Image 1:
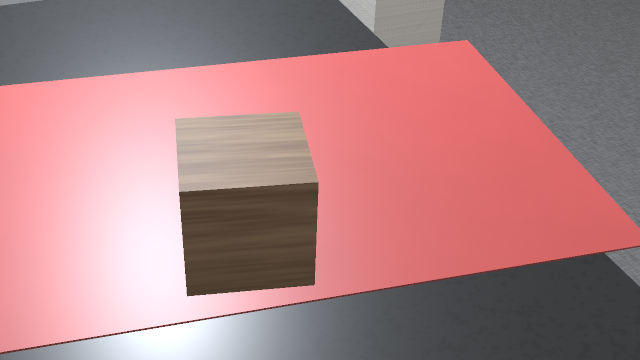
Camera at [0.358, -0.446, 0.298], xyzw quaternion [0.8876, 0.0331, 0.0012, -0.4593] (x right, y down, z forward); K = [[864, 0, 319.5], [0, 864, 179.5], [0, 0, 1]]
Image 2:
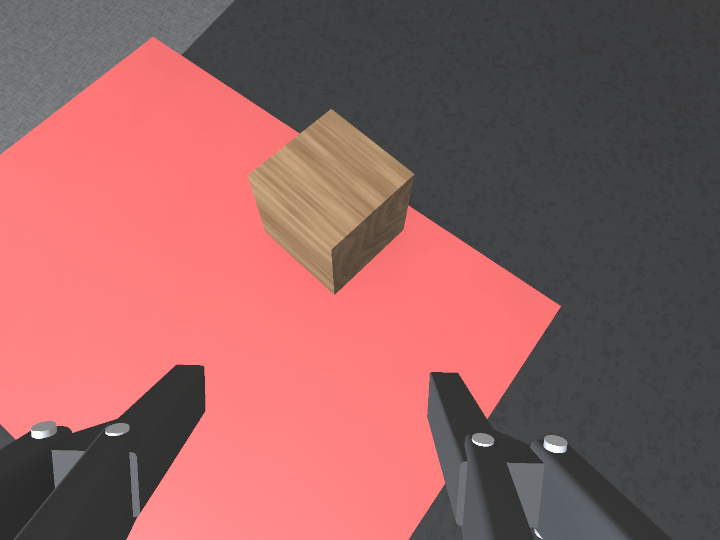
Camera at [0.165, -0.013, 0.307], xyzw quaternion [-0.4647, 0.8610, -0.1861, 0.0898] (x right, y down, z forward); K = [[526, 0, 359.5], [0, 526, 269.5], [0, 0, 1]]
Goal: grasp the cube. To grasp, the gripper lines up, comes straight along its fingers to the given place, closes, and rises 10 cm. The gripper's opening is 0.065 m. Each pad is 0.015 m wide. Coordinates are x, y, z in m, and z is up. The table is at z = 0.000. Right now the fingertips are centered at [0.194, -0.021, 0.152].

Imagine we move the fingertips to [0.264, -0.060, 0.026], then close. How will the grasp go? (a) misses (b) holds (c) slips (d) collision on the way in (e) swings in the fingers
a
